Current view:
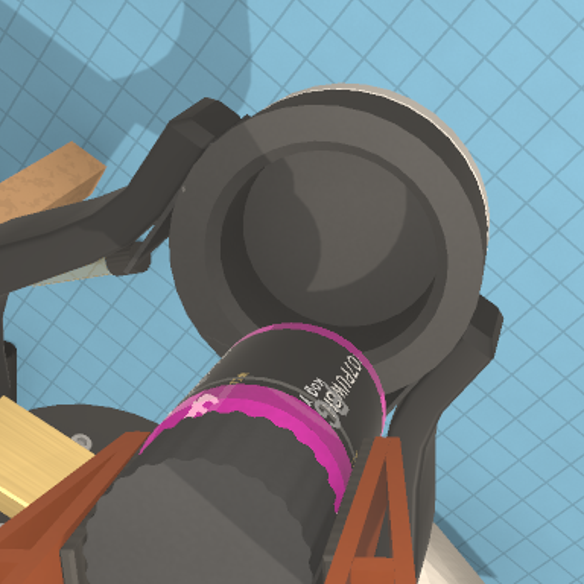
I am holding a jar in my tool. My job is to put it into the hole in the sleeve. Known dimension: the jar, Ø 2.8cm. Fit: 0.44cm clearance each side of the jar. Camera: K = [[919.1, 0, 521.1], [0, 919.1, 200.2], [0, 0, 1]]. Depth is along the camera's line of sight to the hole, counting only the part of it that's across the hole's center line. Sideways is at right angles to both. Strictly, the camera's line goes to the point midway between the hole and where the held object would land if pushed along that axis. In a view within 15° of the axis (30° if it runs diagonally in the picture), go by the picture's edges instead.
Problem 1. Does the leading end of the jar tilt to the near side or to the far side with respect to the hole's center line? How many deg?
2.2 deg to the far side

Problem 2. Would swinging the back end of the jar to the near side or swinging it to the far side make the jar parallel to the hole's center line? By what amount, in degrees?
2.2 deg to the far side

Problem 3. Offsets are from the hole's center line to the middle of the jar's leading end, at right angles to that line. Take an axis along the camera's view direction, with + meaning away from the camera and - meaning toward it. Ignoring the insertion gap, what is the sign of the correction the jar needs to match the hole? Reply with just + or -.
-

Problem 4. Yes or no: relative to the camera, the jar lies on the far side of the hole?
Yes

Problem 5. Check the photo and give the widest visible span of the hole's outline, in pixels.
222

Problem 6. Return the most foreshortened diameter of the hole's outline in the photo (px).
203

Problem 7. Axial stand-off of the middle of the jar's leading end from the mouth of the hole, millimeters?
12.5 mm

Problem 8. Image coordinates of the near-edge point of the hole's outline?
(377, 168)

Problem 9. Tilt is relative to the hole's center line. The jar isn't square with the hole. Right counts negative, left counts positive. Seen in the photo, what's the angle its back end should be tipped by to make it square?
-3.0°

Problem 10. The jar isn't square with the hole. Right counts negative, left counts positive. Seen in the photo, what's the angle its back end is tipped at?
3.0°

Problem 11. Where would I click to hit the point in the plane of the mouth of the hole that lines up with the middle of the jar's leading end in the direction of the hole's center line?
(319, 366)

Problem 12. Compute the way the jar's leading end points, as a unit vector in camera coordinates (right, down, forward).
[0.04, -0.22, 0.98]

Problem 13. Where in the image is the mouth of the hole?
(326, 260)

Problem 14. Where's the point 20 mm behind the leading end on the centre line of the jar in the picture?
(262, 462)
